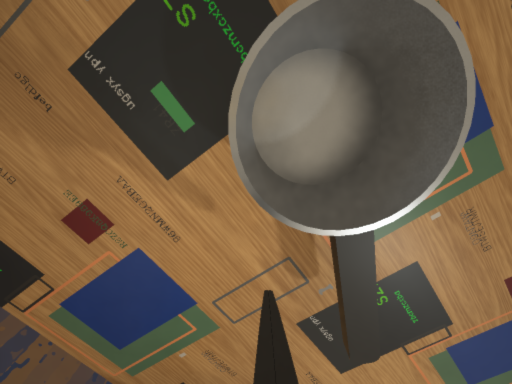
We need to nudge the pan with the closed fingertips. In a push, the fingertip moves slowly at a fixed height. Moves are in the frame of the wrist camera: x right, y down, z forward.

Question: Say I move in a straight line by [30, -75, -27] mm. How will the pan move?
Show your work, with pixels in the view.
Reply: The push goes from [267, 295] to [327, 176].
In the view, it goes mostly up.
The center of mass is at [327, 138]. Projected to the push's height, it's at [346, 146].
The push's line passes through the center of mass.
Pushing up, through the center of mass, slides it with almost no turn.
Answer: It slides along with almost no turn.
